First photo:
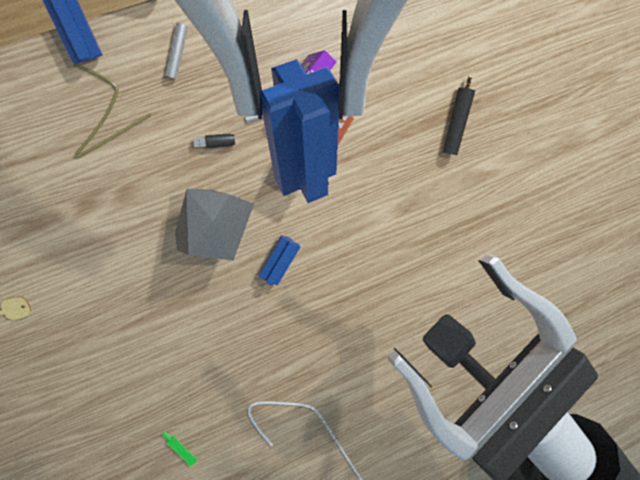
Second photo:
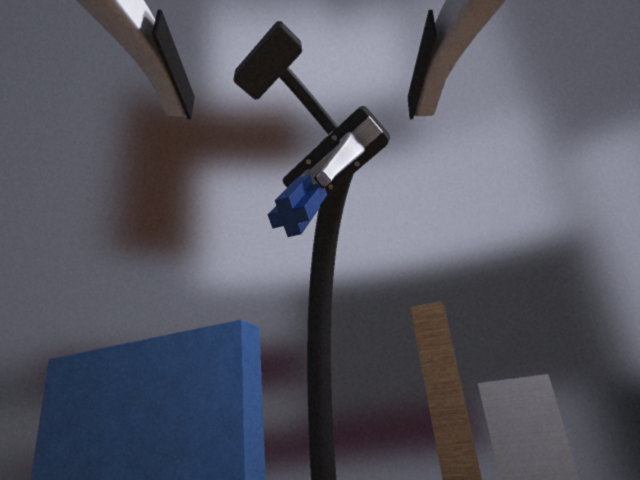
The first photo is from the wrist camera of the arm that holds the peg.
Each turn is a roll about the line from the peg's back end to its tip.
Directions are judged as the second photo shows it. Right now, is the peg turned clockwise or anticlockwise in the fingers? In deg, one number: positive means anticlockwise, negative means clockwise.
-26
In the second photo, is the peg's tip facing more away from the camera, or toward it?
toward
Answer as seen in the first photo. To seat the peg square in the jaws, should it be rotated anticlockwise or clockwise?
clockwise
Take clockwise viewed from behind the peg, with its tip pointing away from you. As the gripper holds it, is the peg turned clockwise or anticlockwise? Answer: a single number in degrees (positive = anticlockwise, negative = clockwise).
26
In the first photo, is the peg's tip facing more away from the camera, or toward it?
away
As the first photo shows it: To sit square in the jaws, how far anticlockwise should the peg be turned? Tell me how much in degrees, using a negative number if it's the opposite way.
-26
